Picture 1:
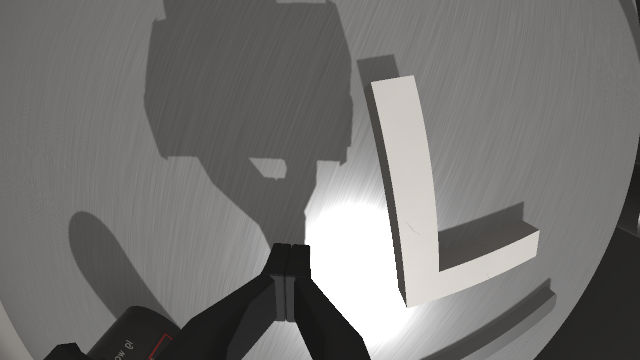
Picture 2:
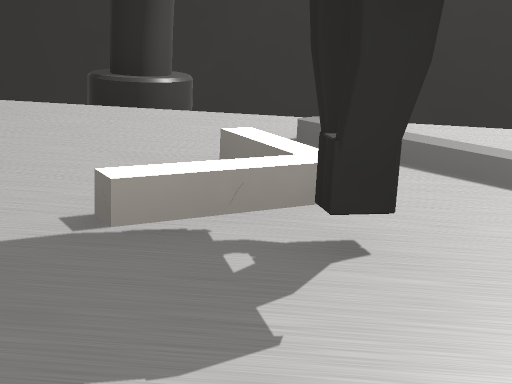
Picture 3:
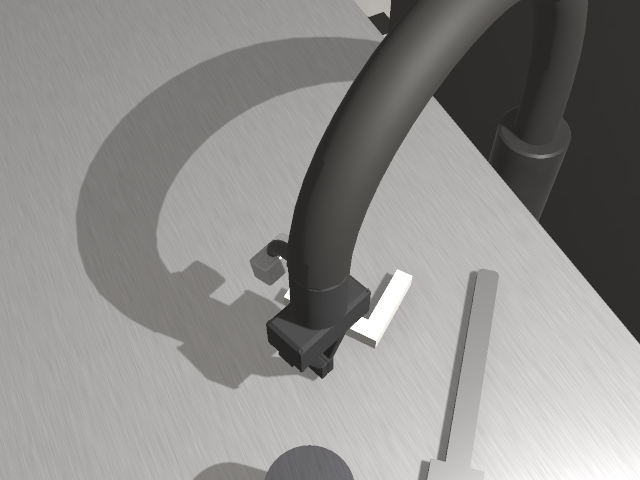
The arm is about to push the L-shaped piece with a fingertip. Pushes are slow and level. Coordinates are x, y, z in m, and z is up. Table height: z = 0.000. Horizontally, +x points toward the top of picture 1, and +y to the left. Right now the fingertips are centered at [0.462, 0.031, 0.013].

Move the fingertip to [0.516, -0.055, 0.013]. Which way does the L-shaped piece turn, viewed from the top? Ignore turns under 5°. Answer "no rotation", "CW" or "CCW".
CW

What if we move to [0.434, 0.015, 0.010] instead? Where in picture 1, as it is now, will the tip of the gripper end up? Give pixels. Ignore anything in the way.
[324, 305]

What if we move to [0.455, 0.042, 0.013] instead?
[269, 276]
